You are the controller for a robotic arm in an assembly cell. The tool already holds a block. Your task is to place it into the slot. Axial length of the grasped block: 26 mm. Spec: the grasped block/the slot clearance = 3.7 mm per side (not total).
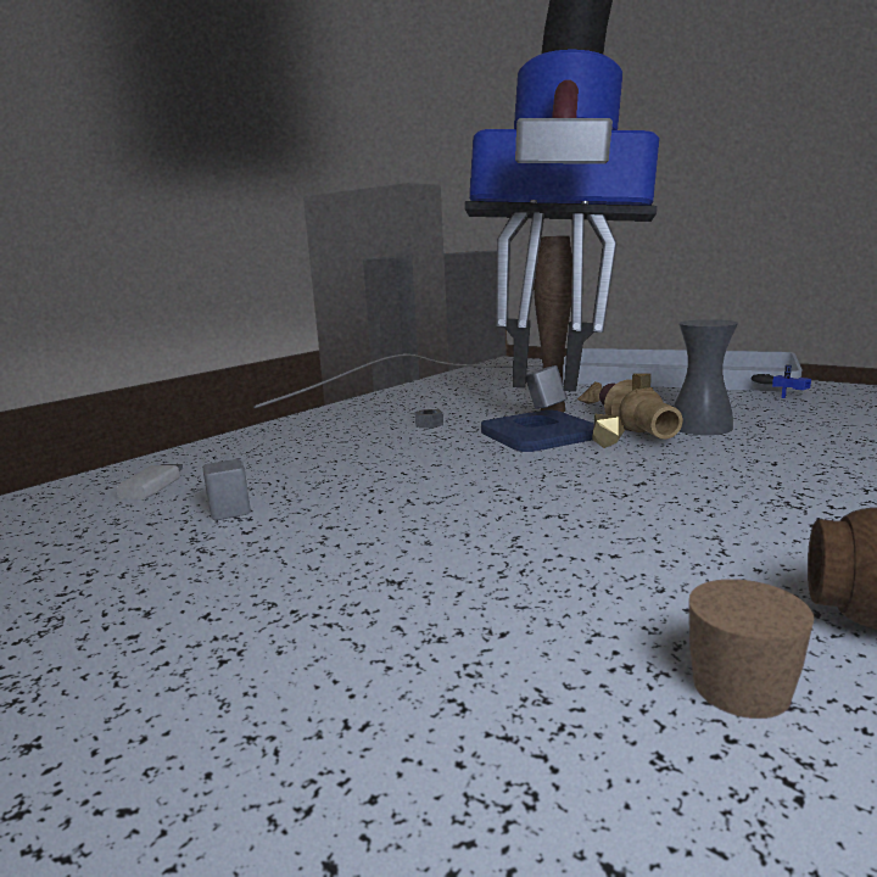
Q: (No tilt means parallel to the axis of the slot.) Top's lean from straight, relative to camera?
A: 7.9° away from the camera.
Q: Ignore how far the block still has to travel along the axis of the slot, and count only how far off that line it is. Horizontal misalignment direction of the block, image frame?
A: right
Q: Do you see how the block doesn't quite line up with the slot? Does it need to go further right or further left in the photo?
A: It needs to go further left.
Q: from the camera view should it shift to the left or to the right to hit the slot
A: to the left
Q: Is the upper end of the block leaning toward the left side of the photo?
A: Yes
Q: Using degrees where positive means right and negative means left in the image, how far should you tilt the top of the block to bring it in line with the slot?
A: 17.7°
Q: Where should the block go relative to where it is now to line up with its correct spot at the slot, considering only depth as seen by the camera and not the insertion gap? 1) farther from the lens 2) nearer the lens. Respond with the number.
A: 2
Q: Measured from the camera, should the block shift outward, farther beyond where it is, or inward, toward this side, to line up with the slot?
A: Inward
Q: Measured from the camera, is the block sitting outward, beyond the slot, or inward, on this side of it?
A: Outward
